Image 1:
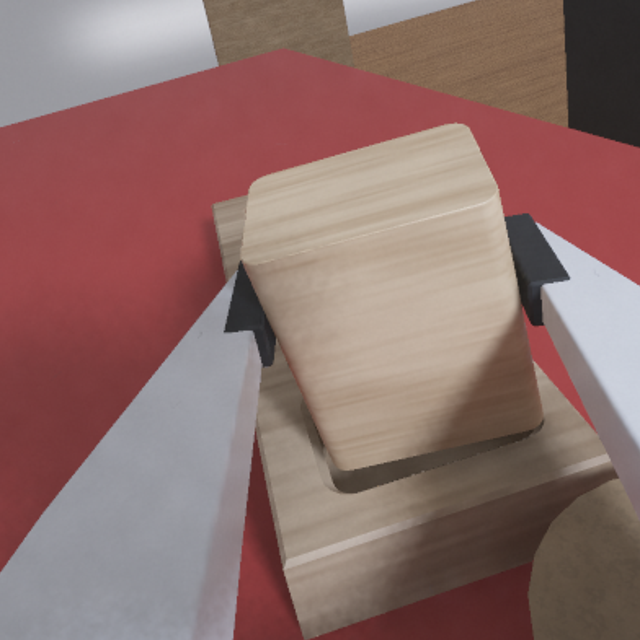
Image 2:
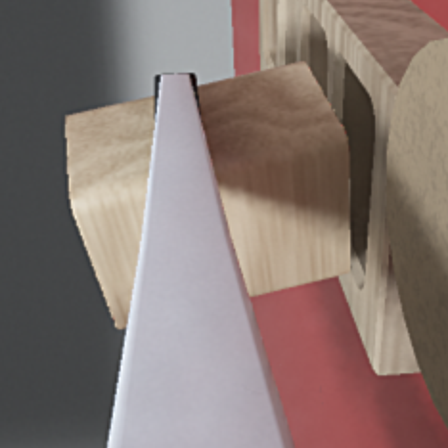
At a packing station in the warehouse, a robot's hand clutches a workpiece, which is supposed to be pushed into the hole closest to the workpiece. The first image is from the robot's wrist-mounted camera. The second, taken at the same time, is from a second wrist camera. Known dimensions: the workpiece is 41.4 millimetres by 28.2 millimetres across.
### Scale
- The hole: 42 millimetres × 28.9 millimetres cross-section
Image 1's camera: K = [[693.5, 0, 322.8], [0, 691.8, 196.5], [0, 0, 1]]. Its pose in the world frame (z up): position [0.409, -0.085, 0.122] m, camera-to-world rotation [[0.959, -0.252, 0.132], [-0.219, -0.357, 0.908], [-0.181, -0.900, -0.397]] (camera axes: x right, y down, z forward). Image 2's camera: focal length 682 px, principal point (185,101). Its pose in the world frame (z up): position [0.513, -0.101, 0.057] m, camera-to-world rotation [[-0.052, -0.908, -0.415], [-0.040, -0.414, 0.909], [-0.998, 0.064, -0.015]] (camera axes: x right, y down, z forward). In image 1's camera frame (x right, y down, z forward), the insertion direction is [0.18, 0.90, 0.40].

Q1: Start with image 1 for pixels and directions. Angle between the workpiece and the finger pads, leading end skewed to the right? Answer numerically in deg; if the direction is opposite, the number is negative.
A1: +7

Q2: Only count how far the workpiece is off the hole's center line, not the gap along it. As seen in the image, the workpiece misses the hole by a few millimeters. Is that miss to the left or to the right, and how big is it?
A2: To the right, 2.8 mm

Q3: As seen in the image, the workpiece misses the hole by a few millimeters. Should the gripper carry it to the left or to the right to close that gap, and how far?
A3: To the left, 2.8 mm

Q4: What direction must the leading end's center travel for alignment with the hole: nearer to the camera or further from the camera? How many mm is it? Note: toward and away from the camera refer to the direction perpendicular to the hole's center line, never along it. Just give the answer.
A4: 2.2 mm further

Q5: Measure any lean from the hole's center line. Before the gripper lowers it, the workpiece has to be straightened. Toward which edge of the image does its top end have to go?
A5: Right

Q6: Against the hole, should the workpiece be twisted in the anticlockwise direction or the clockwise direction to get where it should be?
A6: anticlockwise

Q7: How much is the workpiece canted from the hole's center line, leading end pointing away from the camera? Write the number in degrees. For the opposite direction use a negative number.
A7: +7

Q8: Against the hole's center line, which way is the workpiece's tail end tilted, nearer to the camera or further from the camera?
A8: nearer
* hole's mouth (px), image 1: (415,409)
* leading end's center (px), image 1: (426,394)
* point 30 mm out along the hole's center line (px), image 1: (395,289)
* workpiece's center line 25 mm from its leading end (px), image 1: (397,303)
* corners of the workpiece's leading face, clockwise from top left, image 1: (327,368), (509,323), (549,426), (332,474)
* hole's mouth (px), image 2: (348,168)
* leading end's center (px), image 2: (326,167)
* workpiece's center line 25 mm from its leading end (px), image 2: (213,195)
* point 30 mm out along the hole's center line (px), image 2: (212,177)
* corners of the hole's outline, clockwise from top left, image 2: (336,55), (373,110), (361,288), (329,212)
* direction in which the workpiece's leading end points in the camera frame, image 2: [0.97, -0.23, 0.04]
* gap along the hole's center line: 5.5 mm
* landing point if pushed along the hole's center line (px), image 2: (352,166)
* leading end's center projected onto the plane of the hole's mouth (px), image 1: (430,415)
